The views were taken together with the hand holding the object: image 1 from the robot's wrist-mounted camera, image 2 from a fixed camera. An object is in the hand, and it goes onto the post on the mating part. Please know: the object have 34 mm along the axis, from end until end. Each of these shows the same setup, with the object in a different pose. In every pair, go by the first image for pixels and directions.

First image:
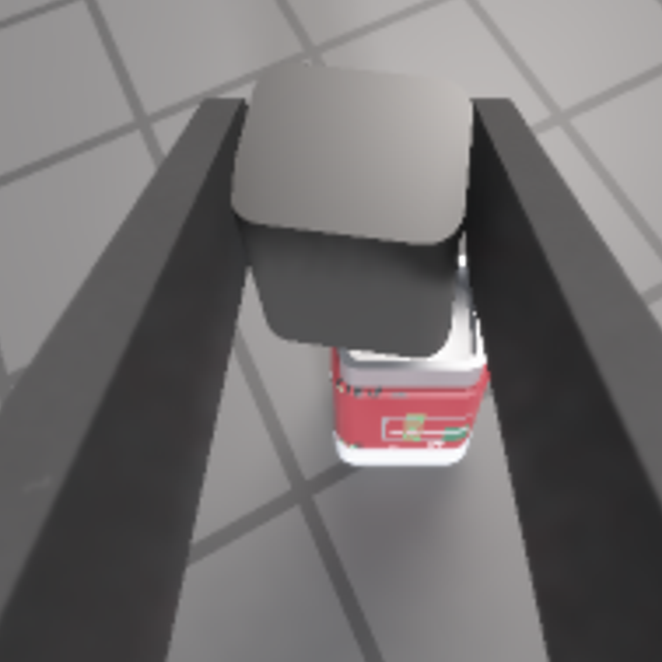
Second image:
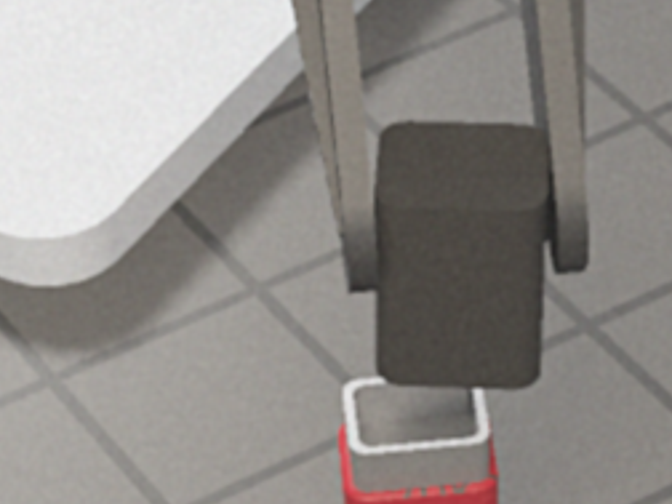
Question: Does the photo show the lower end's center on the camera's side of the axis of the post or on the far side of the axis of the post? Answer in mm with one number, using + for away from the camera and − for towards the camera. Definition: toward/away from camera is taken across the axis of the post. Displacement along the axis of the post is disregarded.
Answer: -1
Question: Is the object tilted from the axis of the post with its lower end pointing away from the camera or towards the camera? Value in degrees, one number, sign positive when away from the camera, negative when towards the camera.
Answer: 0
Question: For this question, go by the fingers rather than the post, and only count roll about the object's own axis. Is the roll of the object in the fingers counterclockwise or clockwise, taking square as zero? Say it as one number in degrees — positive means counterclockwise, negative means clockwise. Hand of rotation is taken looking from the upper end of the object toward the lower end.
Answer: -9
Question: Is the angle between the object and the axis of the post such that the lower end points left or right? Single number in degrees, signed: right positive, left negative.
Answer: 2
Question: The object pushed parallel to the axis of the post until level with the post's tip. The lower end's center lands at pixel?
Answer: (362, 310)

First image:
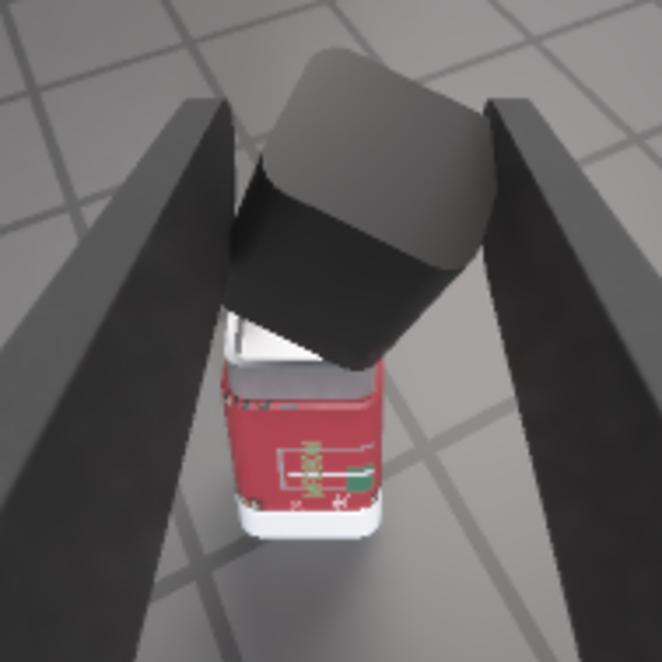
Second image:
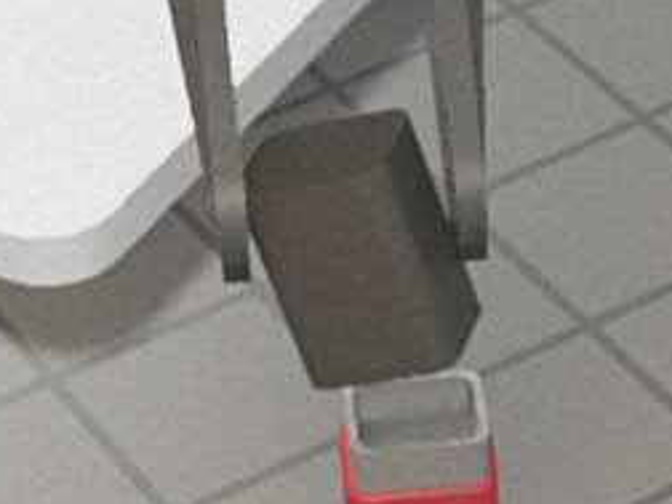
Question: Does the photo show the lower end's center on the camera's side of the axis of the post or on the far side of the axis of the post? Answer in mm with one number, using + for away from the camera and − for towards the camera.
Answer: -2
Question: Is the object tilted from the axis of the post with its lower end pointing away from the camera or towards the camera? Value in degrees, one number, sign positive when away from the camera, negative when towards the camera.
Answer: 16
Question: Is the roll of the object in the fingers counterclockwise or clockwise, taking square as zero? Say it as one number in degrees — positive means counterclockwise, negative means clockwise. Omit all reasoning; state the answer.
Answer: -21
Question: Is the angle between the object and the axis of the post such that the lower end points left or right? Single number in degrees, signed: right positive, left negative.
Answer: -14
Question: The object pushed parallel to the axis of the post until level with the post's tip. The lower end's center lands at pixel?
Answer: (317, 323)

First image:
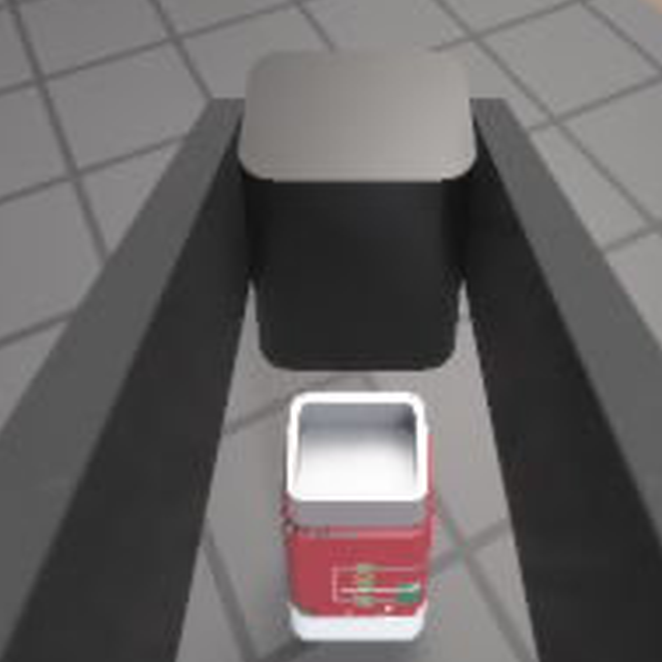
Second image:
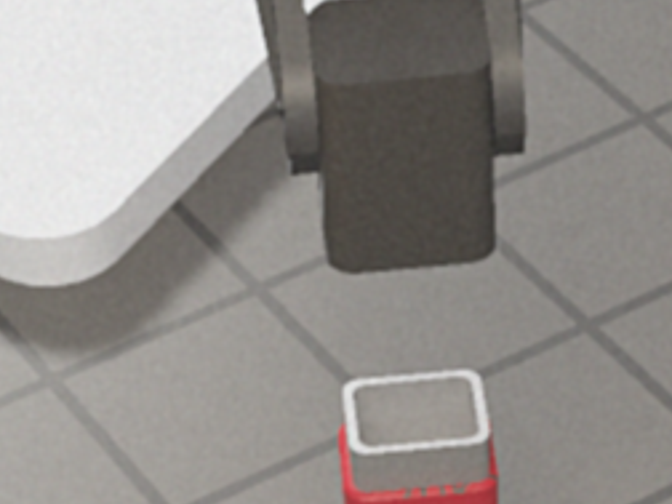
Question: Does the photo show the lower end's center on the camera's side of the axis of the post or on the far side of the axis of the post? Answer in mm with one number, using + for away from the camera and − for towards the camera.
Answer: 0
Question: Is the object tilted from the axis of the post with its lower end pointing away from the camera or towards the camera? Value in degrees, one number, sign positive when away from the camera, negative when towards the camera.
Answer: 0
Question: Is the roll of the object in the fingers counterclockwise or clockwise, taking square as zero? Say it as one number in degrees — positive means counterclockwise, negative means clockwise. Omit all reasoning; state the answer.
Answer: 0
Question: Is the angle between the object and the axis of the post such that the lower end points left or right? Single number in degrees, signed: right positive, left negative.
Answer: 0
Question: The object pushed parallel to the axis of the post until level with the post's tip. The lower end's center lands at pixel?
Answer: (357, 444)

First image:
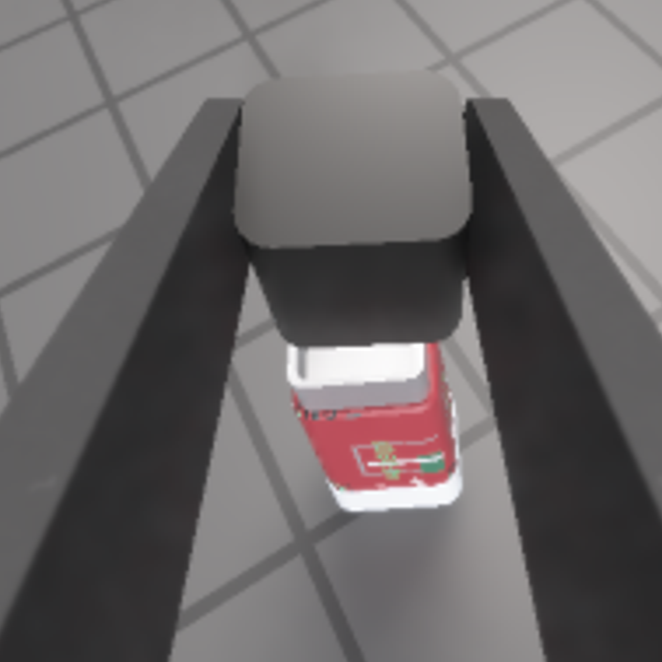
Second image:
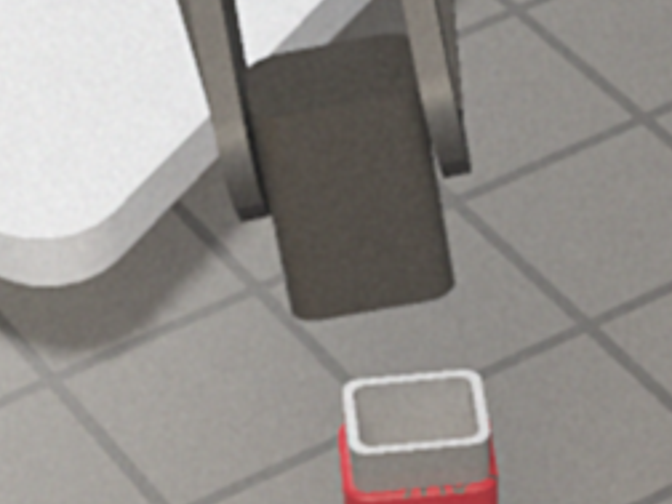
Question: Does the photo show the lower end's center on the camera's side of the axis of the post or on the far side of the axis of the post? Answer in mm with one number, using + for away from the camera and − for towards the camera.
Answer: -5
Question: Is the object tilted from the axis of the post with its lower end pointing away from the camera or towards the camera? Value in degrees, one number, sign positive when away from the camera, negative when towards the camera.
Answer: 11
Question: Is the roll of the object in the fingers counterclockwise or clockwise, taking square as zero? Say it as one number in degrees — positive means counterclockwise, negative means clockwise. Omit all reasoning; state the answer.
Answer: 2
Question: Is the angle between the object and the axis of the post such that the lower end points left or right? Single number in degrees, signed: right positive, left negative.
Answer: -3
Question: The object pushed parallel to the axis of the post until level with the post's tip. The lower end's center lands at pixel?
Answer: (391, 353)

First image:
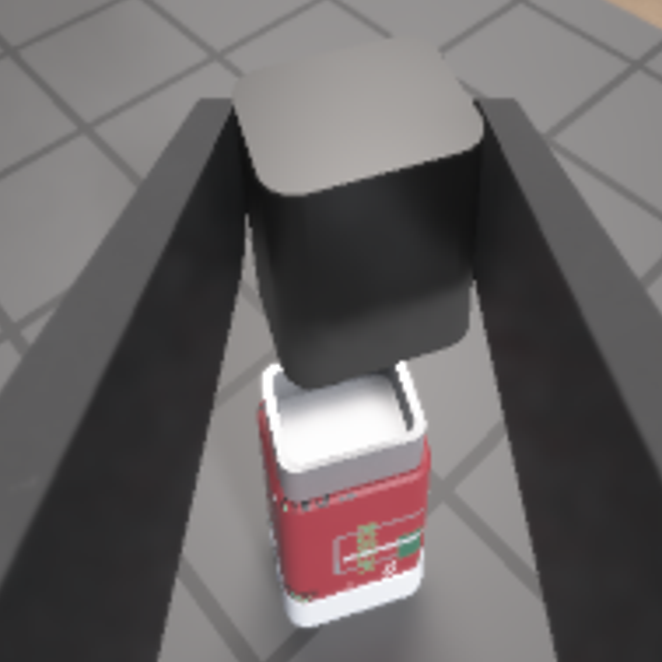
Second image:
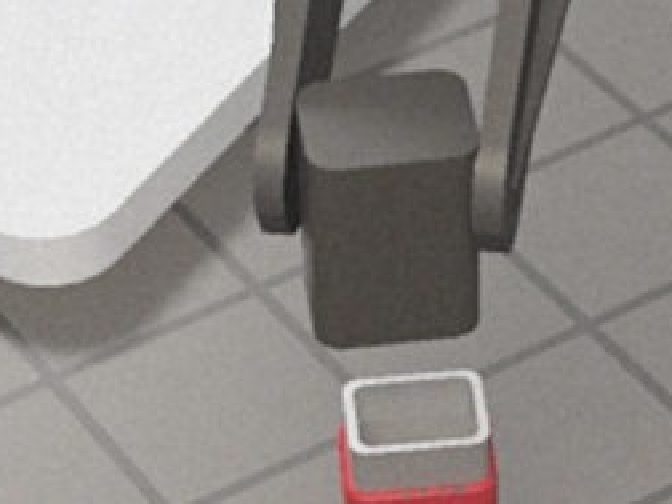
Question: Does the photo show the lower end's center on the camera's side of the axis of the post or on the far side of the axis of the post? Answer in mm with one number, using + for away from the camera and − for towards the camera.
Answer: 1
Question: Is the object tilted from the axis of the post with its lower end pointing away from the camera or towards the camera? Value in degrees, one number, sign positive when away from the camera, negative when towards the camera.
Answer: -1
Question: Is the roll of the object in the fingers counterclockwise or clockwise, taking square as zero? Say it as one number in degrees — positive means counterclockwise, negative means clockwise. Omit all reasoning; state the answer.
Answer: 19
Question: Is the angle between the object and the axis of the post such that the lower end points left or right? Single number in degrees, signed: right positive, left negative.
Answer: 1
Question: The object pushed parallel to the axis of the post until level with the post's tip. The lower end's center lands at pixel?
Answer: (361, 396)

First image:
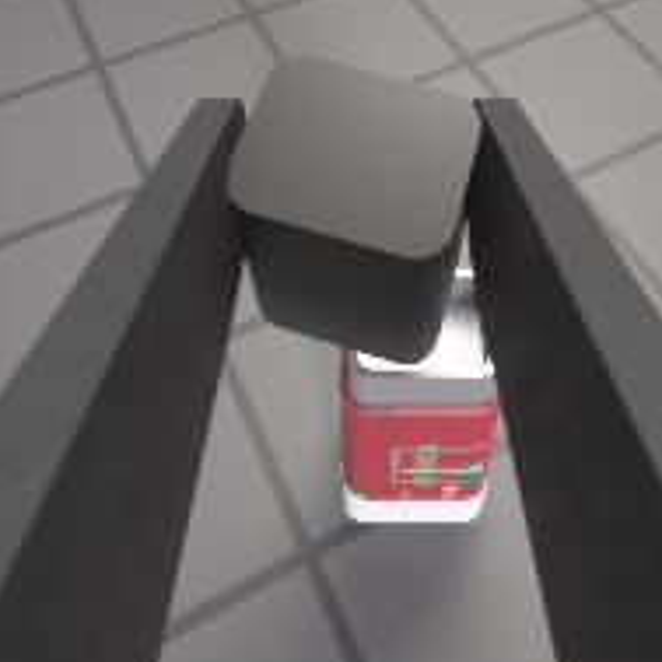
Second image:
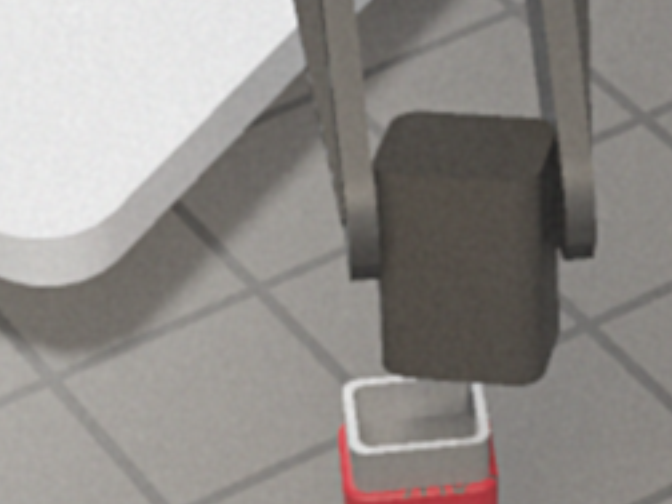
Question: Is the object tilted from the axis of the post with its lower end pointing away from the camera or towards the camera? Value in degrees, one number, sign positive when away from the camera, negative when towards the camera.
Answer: 10
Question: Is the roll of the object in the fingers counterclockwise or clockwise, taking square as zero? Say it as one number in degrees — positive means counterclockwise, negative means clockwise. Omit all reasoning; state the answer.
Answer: -17
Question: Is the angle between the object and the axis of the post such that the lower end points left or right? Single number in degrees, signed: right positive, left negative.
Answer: 0
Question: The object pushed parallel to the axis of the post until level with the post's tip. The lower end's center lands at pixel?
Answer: (360, 319)
